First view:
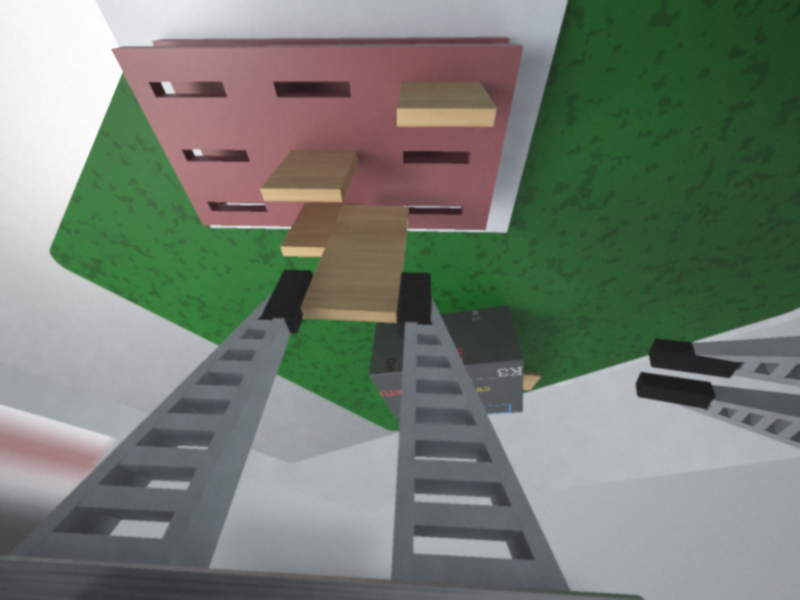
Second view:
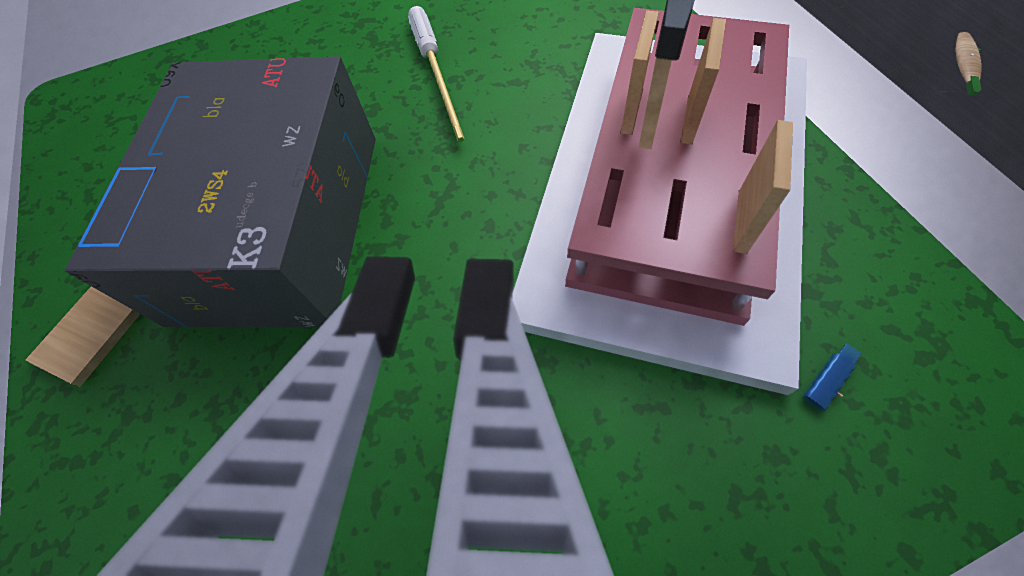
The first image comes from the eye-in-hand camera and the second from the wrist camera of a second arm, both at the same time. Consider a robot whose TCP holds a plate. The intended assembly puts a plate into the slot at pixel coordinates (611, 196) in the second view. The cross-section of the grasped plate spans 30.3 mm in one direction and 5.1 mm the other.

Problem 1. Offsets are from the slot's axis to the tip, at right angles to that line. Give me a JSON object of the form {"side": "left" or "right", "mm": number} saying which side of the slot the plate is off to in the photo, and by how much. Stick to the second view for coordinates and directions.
{"side": "right", "mm": 9.4}
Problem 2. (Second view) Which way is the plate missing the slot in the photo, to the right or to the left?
It's missing it to the right.
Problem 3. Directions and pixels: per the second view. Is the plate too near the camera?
No
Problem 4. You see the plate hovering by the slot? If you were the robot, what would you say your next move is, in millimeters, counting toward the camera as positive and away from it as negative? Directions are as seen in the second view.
+27.0 mm
